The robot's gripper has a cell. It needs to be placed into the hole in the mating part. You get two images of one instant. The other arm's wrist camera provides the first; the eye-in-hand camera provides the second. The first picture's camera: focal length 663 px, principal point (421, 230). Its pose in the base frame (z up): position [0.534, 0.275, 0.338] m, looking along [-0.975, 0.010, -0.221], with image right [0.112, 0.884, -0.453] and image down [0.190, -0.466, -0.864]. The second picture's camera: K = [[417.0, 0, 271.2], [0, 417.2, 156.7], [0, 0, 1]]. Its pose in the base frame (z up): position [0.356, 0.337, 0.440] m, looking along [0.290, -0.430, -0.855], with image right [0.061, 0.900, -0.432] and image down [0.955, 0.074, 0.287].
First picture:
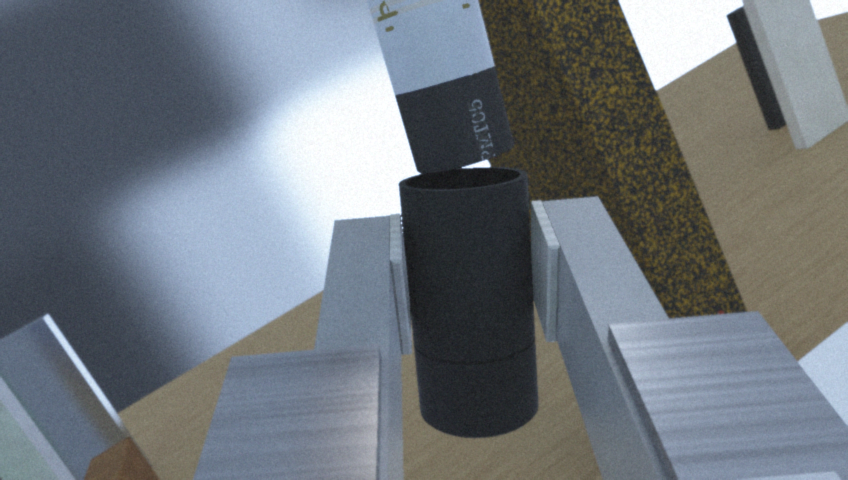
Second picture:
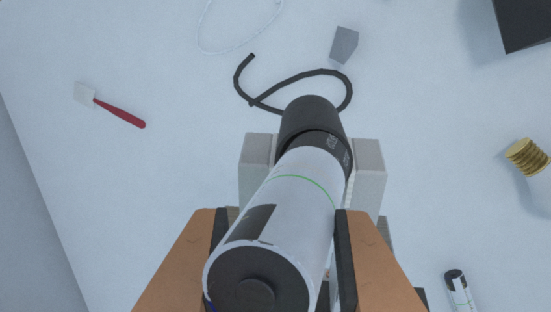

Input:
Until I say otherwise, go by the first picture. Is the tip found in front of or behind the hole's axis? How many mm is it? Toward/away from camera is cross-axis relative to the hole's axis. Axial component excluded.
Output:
2 mm behind
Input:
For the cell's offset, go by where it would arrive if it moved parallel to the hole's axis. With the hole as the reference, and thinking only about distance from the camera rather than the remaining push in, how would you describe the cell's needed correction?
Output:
Closer to the camera
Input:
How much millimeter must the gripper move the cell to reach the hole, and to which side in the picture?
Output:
1 mm to the left
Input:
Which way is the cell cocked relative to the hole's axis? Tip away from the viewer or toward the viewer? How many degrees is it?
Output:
1° away
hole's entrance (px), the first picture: (462, 177)
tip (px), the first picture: (465, 158)
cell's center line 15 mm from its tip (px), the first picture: (446, 87)
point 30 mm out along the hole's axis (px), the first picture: (451, 26)
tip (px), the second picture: (317, 161)
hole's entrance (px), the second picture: (313, 162)
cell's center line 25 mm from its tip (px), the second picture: (303, 191)
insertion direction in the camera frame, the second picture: [0.06, -0.33, 0.94]
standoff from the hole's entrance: 4 mm
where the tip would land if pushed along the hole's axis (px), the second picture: (317, 157)
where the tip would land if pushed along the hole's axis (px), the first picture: (466, 175)
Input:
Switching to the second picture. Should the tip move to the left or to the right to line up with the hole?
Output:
left
